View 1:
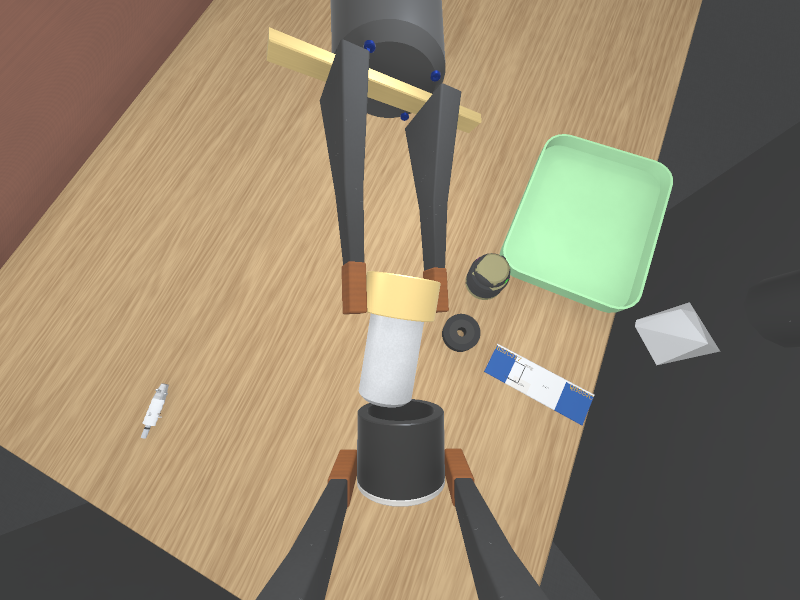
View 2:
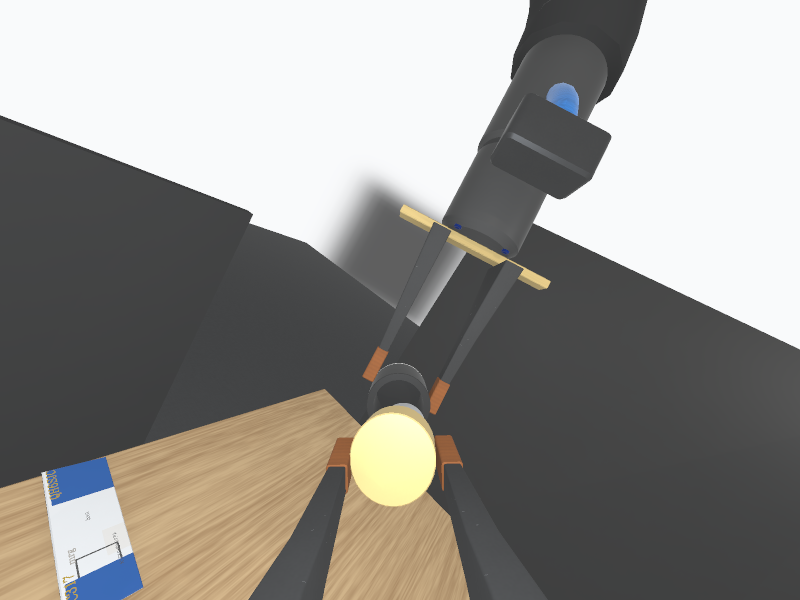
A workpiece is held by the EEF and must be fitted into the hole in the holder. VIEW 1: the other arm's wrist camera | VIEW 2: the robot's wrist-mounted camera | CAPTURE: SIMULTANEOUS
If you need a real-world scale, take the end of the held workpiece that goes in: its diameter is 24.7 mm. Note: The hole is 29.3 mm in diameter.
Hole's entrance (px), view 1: (400, 409)
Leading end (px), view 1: (384, 397)
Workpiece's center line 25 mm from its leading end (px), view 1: (393, 344)
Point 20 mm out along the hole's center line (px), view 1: (400, 363)
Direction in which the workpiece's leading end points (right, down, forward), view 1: [-0.16, 0.99, 0.04]
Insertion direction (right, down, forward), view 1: [0.00, 1.00, -0.07]
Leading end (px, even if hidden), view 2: (403, 424)
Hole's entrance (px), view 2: (398, 405)
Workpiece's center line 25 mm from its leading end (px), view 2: (399, 436)
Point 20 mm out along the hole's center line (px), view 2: (398, 418)
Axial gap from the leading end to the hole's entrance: 3.1 mm
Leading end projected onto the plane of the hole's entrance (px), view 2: (403, 422)
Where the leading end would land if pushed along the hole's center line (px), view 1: (384, 404)
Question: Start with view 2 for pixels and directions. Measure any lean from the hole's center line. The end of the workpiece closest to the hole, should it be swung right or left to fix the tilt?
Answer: It should be swung left.
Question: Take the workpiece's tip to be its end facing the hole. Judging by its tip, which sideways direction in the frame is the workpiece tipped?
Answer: Right
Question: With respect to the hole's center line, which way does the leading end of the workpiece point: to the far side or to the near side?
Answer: Far side
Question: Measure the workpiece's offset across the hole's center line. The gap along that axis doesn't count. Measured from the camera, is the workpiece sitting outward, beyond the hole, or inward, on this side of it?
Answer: Outward
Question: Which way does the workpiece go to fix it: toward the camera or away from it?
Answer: Toward the camera, 10.2 mm.
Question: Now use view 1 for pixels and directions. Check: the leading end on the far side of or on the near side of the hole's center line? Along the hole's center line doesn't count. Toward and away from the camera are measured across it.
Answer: Far side
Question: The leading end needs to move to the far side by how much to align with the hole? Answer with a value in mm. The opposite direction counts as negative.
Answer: -7.7
